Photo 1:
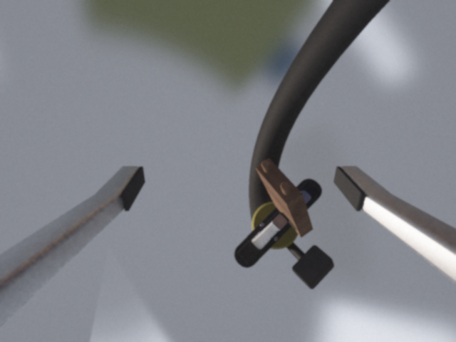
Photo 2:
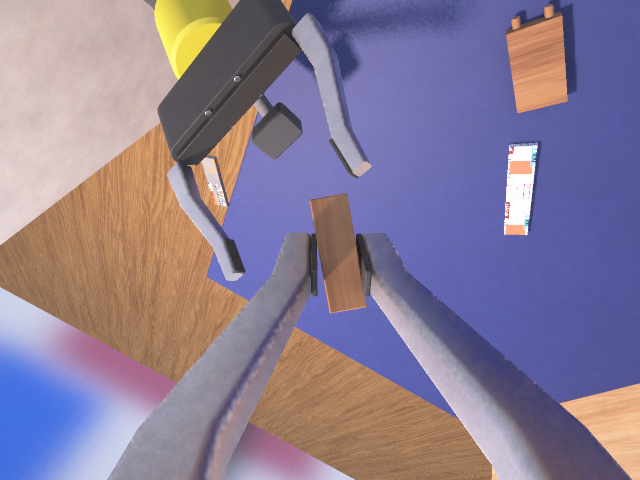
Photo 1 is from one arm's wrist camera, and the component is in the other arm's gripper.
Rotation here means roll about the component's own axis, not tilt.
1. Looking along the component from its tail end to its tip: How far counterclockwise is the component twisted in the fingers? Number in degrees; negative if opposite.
10

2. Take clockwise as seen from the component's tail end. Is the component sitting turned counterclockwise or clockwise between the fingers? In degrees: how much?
10 degrees counterclockwise

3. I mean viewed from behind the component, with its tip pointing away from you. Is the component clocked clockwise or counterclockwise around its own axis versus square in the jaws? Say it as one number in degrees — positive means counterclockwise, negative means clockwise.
10
